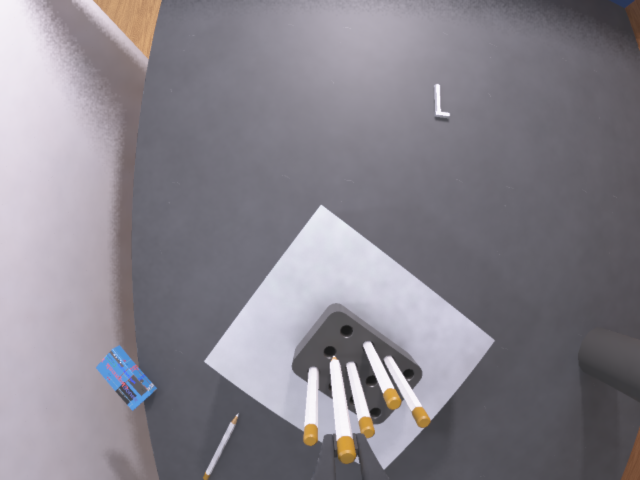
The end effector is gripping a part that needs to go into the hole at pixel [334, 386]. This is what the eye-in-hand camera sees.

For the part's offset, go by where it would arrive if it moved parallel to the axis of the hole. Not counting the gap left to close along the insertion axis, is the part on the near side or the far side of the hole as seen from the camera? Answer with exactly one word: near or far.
near
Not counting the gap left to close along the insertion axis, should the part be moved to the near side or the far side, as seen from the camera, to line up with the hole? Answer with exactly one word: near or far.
far
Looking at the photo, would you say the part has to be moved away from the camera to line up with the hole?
Yes
